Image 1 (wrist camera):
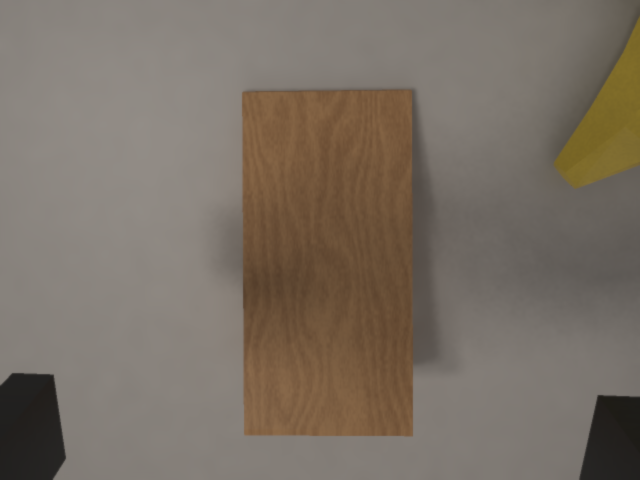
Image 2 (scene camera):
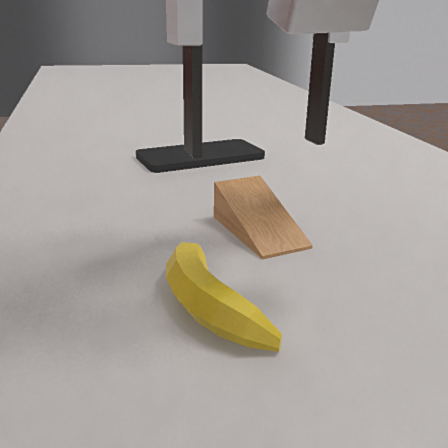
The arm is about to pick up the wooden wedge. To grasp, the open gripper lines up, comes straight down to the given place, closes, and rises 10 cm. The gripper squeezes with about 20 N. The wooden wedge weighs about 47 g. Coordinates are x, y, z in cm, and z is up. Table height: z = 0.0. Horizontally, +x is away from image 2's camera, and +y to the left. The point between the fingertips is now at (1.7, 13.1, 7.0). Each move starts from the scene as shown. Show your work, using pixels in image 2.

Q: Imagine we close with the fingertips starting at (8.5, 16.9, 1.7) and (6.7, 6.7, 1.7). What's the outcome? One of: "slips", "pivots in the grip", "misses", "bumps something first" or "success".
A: Open fingertips: (211, 181) and (317, 189)
Their height above the table: 1.7 cm
Way in: clear.
Between the pads: nothing. They close 1.0 cm to the side of it.
Answer: misses

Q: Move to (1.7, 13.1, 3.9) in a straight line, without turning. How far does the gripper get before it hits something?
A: Path of the gripper's tip: (256, 148) to (255, 183)
Height above the table: 7.0 cm to 3.9 cm
Nothing is in the way.
Answer: All the way

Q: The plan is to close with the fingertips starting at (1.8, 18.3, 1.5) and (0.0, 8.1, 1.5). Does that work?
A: Open fingertips: (193, 208) and (314, 218)
Their height above the table: 1.5 cm
Way in: clear.
The fingers overlap it by 1.4 cm from their tips.
They meet a corner or a slope.
That's too steep for friction to hold.
Answer: No.
